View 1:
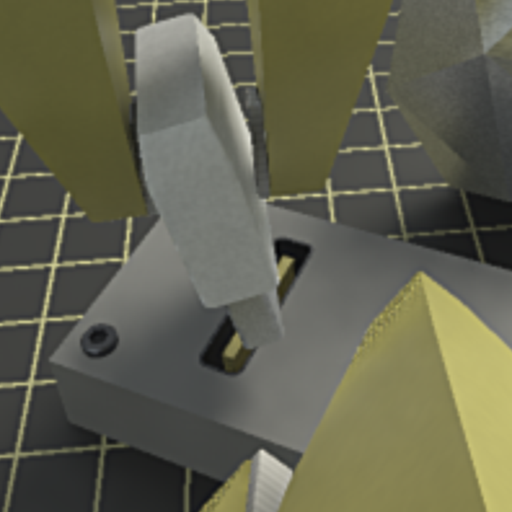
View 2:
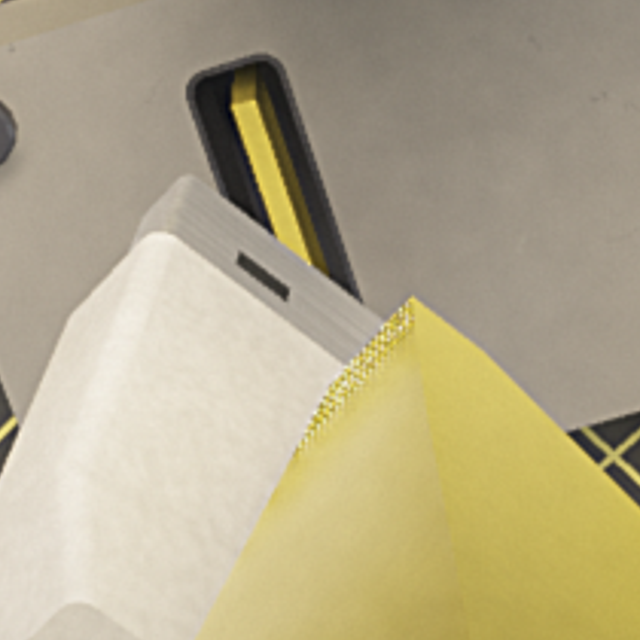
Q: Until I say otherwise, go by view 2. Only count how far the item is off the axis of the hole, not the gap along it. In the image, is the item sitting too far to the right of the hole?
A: Yes
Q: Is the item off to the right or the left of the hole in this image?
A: The right
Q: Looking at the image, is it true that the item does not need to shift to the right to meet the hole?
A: Yes
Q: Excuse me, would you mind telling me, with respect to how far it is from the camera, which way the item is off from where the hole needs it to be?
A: Too far from the camera
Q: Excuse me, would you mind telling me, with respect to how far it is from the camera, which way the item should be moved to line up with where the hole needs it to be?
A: Nearer the camera
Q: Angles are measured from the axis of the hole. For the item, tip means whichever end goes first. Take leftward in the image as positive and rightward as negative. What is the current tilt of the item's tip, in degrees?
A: -8°
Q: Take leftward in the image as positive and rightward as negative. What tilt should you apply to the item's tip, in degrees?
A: 8°
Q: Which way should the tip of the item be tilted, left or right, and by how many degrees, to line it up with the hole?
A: Left, 8 degrees
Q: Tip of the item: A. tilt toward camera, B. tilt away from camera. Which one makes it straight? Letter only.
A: B
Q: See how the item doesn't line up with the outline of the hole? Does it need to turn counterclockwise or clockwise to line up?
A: clockwise
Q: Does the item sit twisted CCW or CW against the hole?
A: It sits twisted 33° CCW.
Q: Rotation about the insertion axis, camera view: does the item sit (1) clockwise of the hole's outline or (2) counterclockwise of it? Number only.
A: 2
